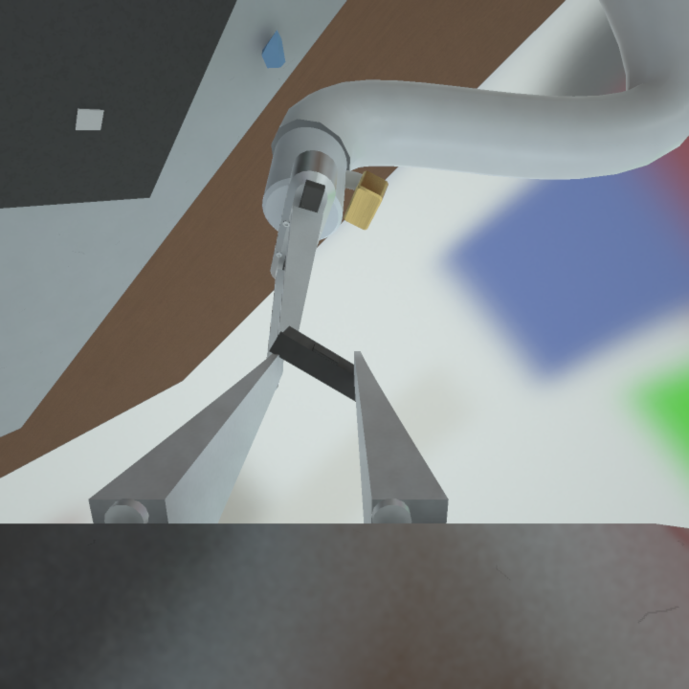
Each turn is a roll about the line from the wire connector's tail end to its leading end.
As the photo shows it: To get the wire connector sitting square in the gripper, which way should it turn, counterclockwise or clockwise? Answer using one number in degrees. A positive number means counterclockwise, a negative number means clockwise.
32
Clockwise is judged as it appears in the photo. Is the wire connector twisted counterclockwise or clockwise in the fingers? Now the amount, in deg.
clockwise, 32 degrees
